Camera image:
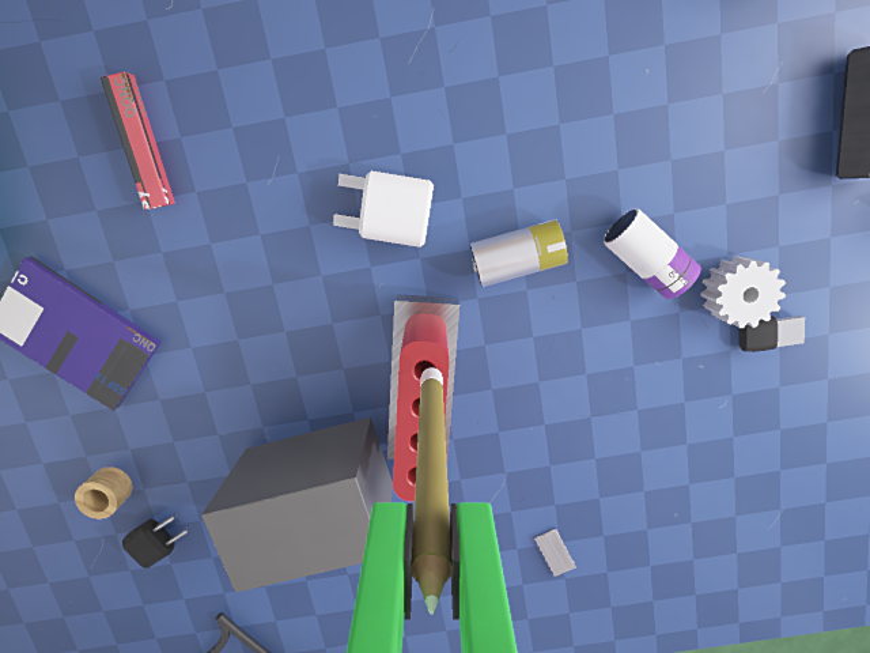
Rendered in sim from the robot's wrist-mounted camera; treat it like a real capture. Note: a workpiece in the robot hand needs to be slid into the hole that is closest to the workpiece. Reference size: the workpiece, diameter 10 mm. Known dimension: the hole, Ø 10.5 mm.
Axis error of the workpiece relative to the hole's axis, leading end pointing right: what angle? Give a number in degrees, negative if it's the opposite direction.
0

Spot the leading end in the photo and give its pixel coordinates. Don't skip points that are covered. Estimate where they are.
(431, 377)

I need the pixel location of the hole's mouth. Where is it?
(424, 371)

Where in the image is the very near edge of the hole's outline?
(424, 361)

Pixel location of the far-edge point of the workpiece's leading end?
(431, 385)

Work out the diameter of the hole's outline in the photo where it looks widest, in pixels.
21 px

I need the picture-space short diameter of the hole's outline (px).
20 px

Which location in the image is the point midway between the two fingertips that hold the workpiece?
(431, 530)

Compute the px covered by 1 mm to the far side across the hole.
1.9

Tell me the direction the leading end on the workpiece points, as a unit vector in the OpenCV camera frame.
[0.00, -0.28, 0.96]

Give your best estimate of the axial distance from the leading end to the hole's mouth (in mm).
8.2 mm

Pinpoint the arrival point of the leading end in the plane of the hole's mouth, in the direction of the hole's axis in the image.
(431, 371)
